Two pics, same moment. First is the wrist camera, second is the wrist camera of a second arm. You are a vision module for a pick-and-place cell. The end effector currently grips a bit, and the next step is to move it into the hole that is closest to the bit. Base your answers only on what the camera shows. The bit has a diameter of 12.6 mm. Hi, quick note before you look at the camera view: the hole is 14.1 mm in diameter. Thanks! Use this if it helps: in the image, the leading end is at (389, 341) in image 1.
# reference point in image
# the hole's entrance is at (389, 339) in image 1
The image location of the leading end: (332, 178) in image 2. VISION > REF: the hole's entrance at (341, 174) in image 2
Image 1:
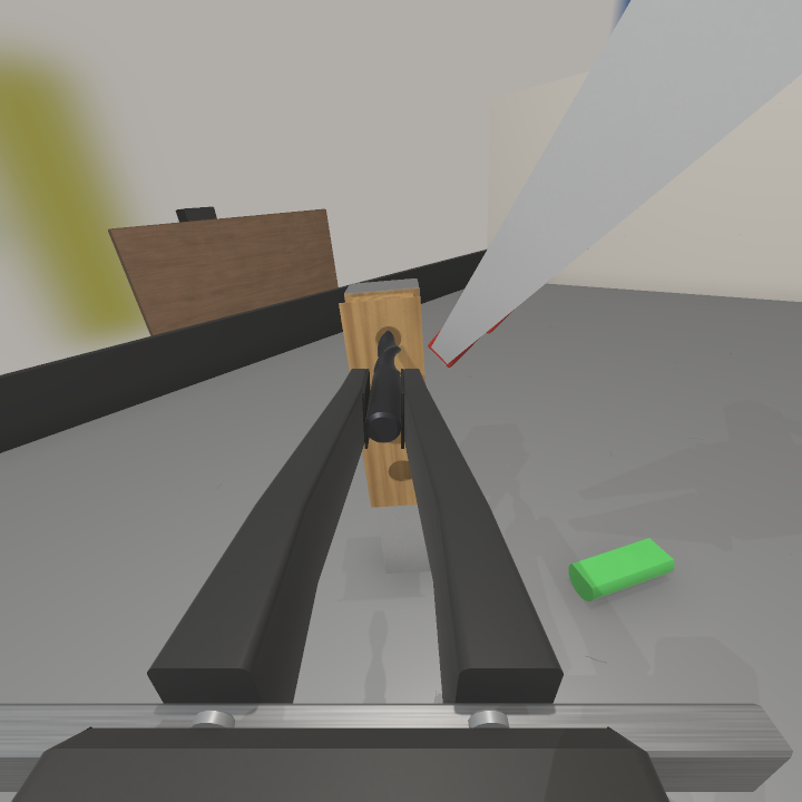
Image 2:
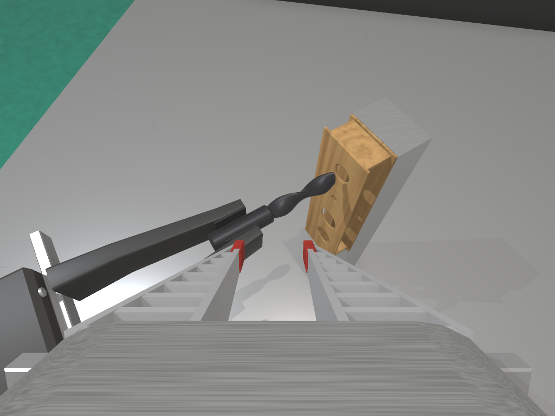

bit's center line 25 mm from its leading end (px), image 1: (388, 357)
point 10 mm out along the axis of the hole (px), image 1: (388, 345)
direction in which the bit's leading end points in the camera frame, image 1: [0.00, -0.47, 0.88]
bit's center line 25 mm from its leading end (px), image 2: (303, 194)
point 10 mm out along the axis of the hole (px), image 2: (330, 180)
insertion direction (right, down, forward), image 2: [0.84, -0.46, 0.28]
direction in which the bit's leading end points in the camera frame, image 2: [0.84, -0.46, 0.28]
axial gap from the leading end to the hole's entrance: 8.6 mm
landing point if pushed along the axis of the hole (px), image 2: (342, 173)
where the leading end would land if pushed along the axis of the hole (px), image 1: (390, 336)
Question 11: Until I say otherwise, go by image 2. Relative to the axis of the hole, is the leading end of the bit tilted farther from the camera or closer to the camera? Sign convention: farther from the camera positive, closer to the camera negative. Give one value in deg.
0
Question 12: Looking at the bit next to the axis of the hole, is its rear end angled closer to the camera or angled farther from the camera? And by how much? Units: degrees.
0°
